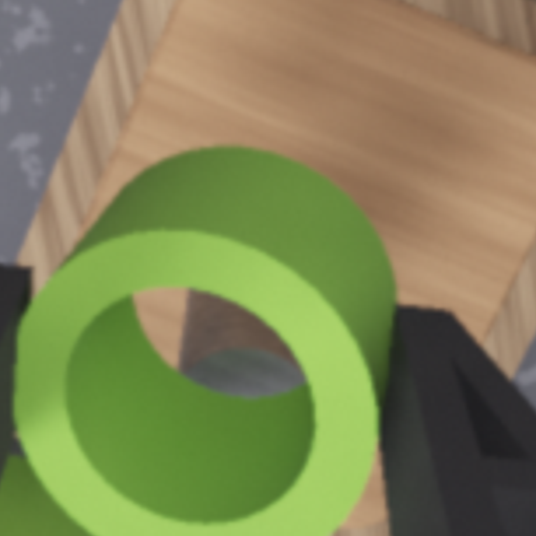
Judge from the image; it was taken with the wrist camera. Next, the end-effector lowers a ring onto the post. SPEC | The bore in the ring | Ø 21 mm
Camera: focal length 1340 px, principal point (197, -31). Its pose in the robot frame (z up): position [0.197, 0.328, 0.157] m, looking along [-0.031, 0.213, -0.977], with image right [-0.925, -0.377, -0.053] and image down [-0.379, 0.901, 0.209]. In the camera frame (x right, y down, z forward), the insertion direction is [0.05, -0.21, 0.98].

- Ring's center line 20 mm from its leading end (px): (189, 403)
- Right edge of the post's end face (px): (318, 419)
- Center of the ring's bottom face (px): (238, 296)
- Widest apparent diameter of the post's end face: 147 px
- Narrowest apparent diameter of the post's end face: 132 px
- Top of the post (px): (244, 415)

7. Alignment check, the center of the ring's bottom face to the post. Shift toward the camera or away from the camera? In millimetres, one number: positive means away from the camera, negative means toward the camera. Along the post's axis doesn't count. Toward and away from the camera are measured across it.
+15

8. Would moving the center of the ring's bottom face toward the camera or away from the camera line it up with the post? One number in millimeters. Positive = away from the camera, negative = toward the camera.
+15
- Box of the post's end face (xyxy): [171, 347, 318, 481]

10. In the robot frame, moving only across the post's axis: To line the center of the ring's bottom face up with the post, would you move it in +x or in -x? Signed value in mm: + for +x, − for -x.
-6

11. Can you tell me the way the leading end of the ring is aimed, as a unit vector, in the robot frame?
[-0.16, -0.07, -0.98]

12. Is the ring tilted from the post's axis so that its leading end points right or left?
Right
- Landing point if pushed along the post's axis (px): (239, 278)

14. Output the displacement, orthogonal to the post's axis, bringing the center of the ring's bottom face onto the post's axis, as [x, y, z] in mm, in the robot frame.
[-6.1, 13.4, 0.0]
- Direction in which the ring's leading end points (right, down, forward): [0.23, -0.20, 0.95]

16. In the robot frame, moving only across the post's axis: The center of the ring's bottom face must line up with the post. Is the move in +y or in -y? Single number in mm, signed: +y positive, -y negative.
+13

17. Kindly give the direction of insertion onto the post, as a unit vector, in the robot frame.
[0.00, 0.00, -1.00]

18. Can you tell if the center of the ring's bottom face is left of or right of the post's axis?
Left

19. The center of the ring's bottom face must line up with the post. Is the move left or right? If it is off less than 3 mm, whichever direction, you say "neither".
neither
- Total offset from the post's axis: 15 mm
